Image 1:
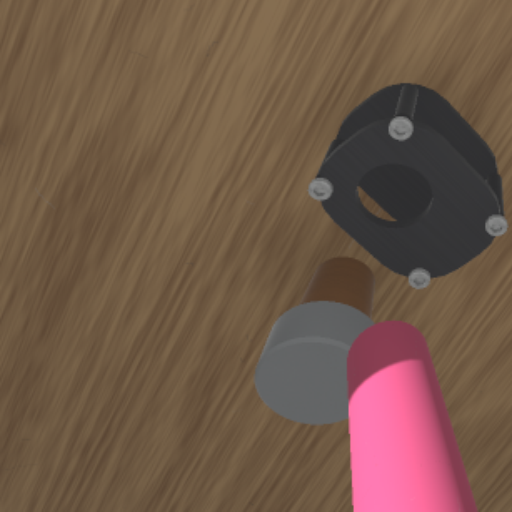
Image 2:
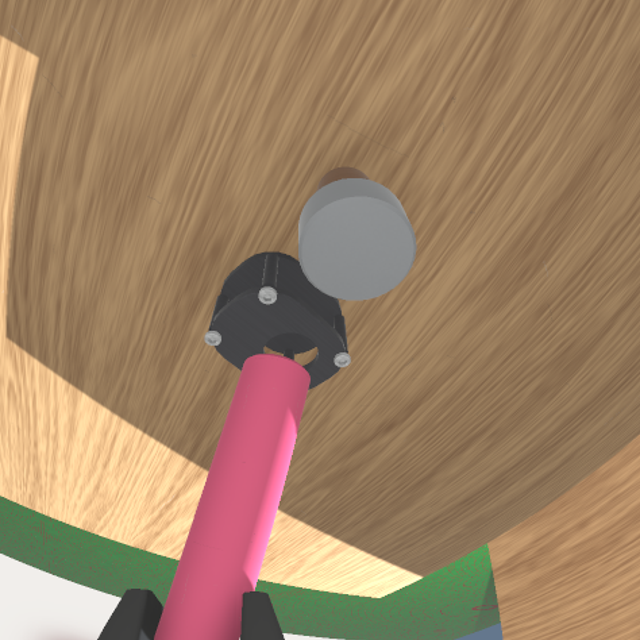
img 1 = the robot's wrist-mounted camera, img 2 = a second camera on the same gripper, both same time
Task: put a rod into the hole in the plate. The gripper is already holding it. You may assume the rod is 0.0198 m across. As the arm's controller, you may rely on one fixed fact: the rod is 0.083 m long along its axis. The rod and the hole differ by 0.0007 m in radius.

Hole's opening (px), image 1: x=394, y=196
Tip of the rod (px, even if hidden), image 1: x=387, y=356
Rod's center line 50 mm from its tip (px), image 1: x=412, y=499
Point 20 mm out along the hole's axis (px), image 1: x=385, y=239
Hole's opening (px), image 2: x=290, y=354
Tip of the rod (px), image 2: x=278, y=369
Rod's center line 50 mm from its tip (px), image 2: x=228, y=537
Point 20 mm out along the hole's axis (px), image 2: x=288, y=392
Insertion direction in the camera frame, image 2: [0.09, -0.60, 0.79]
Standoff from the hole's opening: 34 mm
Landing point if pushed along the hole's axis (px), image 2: x=283, y=301
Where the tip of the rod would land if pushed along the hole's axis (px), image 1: x=402, y=268
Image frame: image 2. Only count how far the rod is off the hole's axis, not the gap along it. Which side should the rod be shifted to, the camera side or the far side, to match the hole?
The far side, 25 mm.
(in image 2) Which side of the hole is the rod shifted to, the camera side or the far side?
The camera side, 25 mm.
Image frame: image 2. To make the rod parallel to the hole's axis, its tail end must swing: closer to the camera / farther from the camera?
Closer
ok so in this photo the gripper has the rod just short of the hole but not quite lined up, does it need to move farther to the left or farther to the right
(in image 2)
farther to the right
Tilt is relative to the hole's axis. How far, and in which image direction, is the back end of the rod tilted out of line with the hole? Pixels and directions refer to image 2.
10° to the left
